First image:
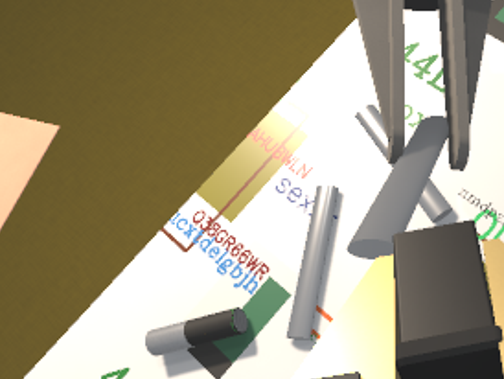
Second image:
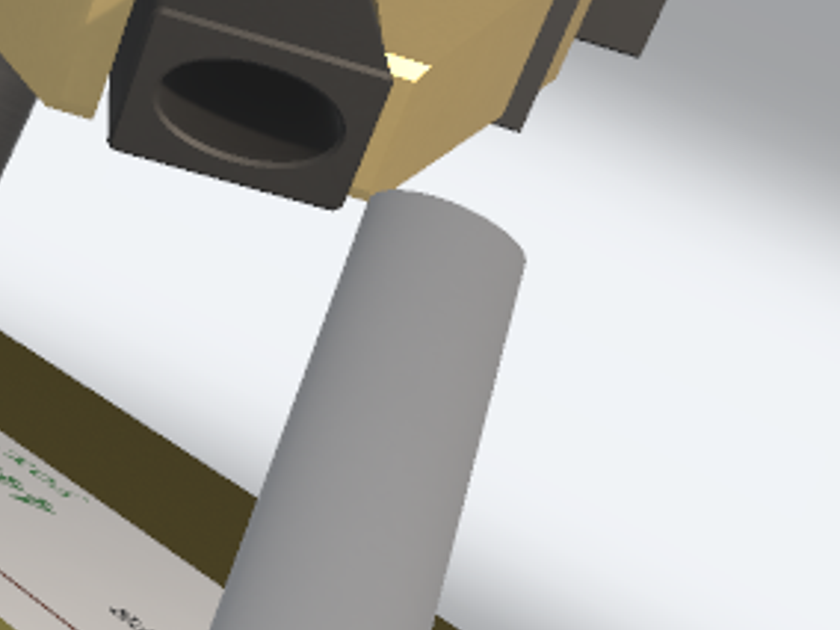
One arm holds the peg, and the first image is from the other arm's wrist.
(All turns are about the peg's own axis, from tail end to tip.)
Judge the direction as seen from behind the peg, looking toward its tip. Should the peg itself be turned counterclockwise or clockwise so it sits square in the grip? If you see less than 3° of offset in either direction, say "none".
counterclockwise
